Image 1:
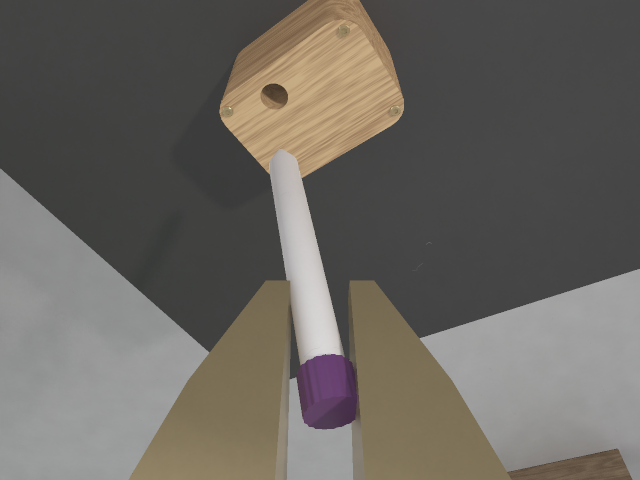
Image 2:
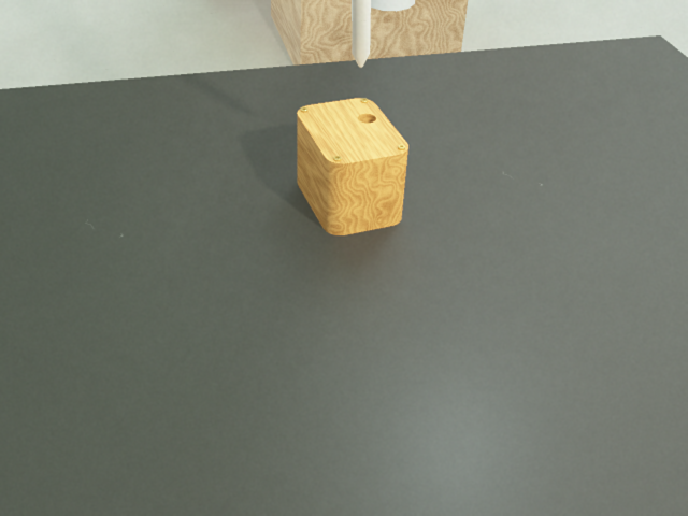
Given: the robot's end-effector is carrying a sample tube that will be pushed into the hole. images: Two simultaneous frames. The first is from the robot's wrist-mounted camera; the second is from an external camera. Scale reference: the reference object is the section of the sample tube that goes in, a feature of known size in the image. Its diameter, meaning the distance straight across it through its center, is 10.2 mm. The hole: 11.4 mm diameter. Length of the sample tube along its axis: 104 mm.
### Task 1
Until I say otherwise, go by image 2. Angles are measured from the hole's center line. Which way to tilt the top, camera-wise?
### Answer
Away from the camera.
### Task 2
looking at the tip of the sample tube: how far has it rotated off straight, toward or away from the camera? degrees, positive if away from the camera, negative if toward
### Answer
+9°
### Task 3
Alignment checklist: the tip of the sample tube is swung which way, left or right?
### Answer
right
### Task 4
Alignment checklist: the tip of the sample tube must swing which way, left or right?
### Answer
left
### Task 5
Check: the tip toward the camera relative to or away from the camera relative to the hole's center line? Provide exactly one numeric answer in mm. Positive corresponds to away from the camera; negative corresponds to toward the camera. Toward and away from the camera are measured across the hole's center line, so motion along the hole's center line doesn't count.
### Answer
-3.5
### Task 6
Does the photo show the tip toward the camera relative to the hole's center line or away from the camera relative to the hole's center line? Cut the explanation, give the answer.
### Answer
toward
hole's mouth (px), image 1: (274, 96)
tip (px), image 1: (280, 151)
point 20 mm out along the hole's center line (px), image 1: (270, 119)
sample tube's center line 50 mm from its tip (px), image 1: (298, 242)
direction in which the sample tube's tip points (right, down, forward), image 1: [-0.16, -0.65, 0.74]
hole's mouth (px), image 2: (367, 118)
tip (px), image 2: (360, 65)
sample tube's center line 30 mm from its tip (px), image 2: (361, 19)
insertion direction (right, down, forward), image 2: [-0.04, 0.77, 0.63]
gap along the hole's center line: 35.7 mm
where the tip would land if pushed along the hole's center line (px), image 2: (358, 120)
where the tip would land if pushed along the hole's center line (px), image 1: (285, 107)
